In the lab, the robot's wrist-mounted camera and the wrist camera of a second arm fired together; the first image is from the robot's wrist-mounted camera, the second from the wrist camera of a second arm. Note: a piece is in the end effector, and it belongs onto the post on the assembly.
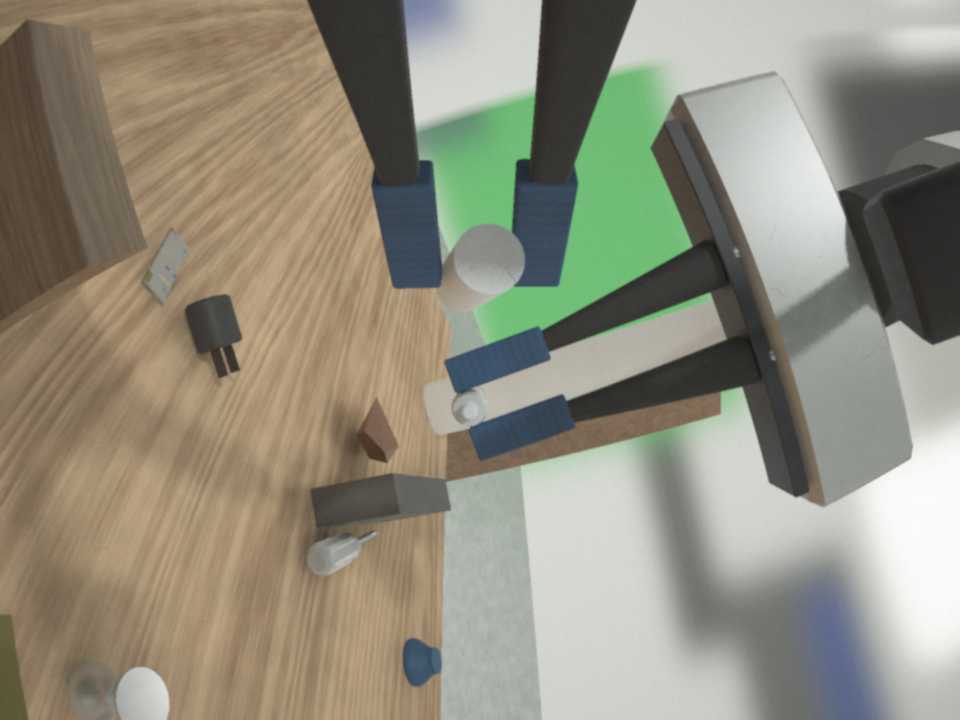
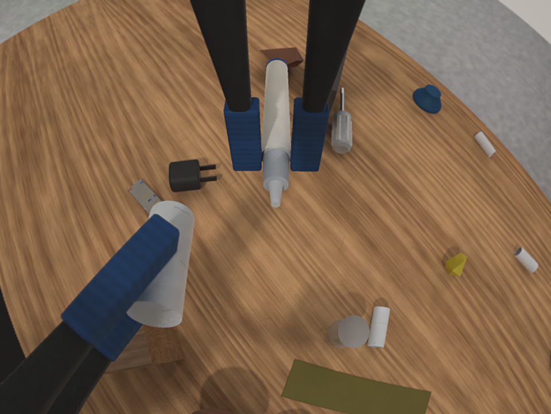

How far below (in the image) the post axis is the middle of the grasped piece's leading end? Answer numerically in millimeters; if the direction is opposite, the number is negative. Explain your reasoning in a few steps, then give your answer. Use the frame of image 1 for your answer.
Leading end at (462, 284), post at (468, 412)
Gap along the axis ≈ 12.7 mm
Pushed straight on, it lands at (463, 292)
Its miss has a component of 120.6 px up in the image
Scale that way ≈ 3.58 px/mm
Offset = 120.6 / 3.58 = 33.7 mm
Answer: -33.7
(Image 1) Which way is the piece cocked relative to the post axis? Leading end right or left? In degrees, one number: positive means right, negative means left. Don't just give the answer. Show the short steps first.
Leading end at (462, 284)
30 mm back along its center line: (485, 262)
If it were straight, that would be at (458, 259)
The difference has a component of 27.3 px right
At about 4.89 px/mm, that's 27.3 / 4.89 = 5.6 mm
Its tail end leans asin(5.6 / 30) = 11° that way, so its leading end points left
Answer: -11
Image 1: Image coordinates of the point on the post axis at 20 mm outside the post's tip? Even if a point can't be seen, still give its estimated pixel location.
(467, 417)
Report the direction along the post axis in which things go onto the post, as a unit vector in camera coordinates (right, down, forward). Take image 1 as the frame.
[0.00, 0.05, 1.00]
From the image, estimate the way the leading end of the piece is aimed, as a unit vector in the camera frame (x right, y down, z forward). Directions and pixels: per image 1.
[-0.18, 0.03, 0.98]
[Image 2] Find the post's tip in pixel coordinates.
(275, 204)
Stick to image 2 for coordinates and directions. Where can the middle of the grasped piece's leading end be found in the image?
(172, 217)
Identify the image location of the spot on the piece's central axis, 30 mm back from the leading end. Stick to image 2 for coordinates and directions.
(155, 301)
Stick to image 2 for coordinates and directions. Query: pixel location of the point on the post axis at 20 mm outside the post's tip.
(275, 255)
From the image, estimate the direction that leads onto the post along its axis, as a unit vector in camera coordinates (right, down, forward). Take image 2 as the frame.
[0.01, -0.80, 0.61]
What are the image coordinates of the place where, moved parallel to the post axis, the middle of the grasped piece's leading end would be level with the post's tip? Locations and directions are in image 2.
(180, 185)
